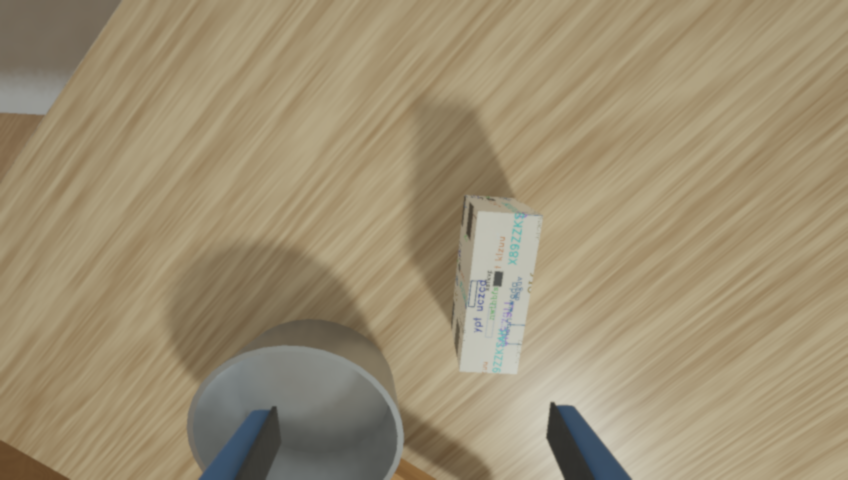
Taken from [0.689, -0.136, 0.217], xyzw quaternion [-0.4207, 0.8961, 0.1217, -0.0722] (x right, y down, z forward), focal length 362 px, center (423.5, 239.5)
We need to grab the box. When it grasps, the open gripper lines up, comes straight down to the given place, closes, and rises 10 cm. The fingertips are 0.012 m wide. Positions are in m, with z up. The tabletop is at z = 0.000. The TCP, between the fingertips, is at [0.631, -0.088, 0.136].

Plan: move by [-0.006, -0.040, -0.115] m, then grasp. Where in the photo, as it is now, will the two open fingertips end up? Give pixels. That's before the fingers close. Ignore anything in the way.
[410, 235] and [539, 235]

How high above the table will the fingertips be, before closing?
0.021 m

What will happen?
It's held firmly, and lifts cleanly.
